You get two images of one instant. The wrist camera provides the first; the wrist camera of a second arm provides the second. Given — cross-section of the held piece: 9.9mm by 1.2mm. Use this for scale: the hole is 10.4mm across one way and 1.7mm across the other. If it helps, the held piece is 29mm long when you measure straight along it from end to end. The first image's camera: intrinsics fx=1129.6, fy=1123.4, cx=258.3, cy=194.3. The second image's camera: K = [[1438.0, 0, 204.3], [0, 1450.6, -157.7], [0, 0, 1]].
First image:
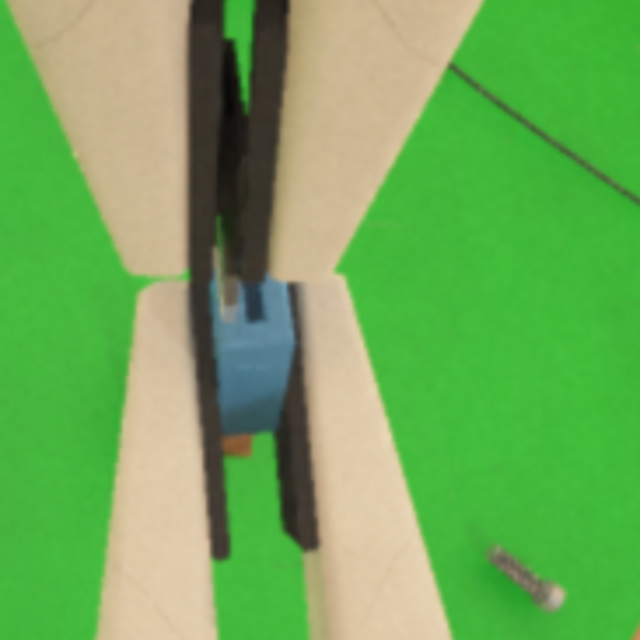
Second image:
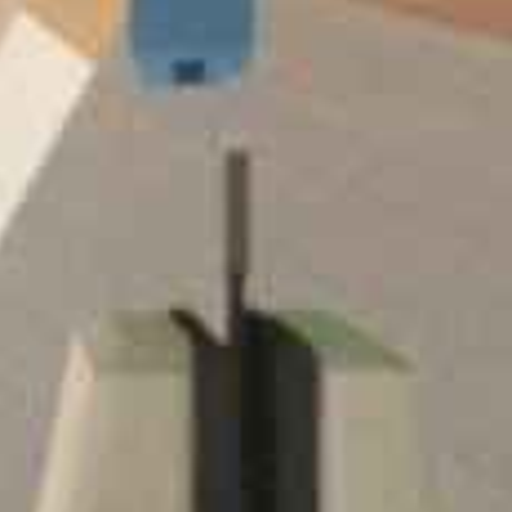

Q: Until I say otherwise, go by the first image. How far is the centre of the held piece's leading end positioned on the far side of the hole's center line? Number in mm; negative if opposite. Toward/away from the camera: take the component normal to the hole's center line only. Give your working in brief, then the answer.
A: The first image: tip at (223, 273), hole at (249, 268)
The second image: tip at (235, 89), hole at (190, 73)
Let g be the gap along the axis, d the offset away from the first image's camera, and s the offset to the right in the first image
s ≈ -2.4 mm
In the first image it looks -0.7 mm out along the axis: 0.47 g + 0.88 d + 0.02 s = -0.7
In the second image it looks 0.8 mm out along the axis: 0.99 g + 0.12 d - 0.02 s = 0.8
Solving: g = 0.9 mm, d = -1.2 mm
Answer: -1.2
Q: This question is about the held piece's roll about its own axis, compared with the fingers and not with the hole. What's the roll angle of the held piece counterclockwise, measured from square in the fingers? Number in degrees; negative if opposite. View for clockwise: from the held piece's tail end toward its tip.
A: 9
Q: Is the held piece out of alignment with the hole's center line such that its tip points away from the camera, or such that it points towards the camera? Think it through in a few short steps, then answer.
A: If it were straight, the held piece would be seen about 28° from end-on
It's seen about 25° from end-on
Its tail end leans 28 - 25 = 3° towards the camera, so its tip points away from the camera
Answer: away
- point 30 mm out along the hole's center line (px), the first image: (271, 67)
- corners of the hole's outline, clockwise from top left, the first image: (234, 221), (252, 219), (265, 318), (246, 320)
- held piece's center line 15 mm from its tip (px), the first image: (229, 193)
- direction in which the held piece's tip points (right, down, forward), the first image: [-0.06, 0.48, 0.87]
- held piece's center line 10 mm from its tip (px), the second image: (235, 275)
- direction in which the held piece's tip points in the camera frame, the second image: [0.00, -0.95, 0.32]
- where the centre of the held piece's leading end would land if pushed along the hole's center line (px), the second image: (235, 72)
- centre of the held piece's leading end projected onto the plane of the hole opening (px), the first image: (222, 278)
